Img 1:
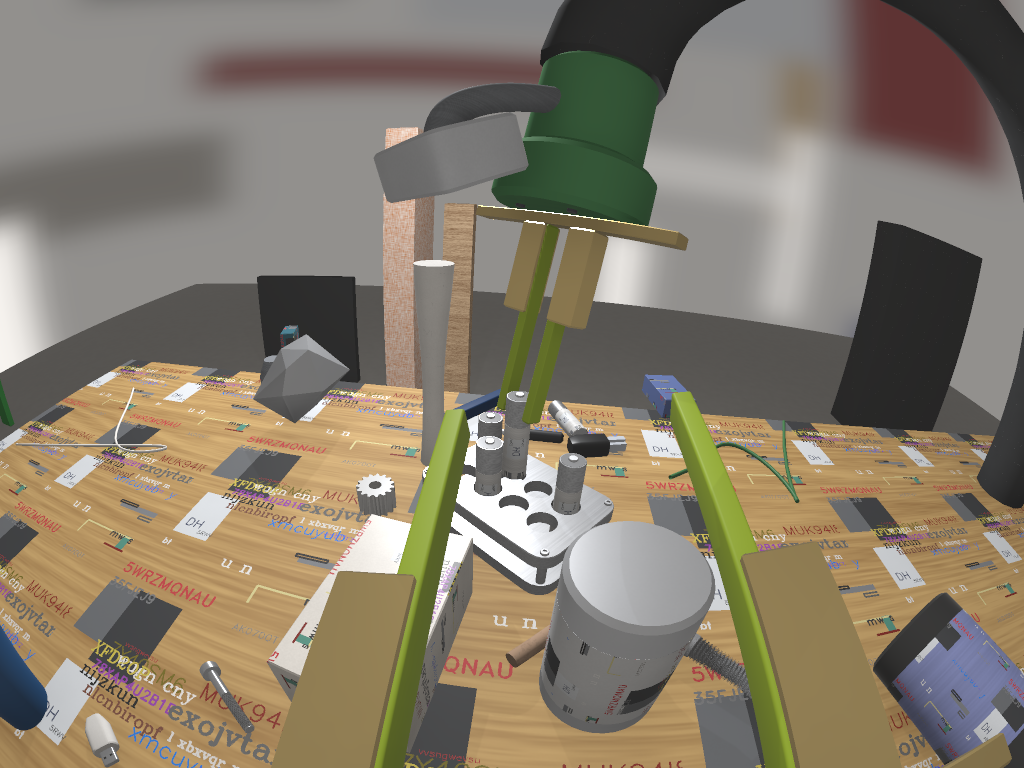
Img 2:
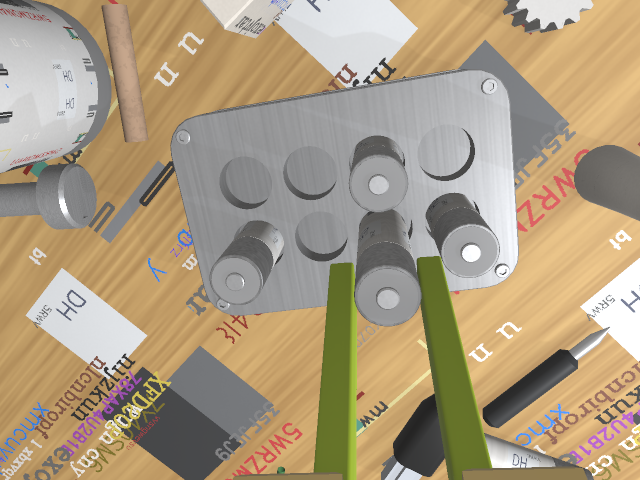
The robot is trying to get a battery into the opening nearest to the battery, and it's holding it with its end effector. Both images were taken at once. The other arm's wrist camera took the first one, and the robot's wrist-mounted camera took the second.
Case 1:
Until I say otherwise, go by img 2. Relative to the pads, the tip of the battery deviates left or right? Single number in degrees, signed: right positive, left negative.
0

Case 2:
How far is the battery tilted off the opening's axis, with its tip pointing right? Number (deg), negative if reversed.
0
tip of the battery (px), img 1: [513, 472]
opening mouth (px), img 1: [512, 474]
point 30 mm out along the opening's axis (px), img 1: [515, 429]
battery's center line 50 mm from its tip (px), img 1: [519, 395]
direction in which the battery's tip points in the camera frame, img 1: [-0.06, 0.91, 0.41]
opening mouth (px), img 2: [385, 228]
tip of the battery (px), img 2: [382, 229]
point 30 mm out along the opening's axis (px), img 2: [388, 262]
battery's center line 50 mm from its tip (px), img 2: [387, 297]
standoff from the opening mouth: 1.4 mm
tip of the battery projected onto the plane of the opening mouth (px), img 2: [382, 228]
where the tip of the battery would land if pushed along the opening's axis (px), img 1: [513, 474]

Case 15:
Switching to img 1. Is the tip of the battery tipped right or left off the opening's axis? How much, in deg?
0°
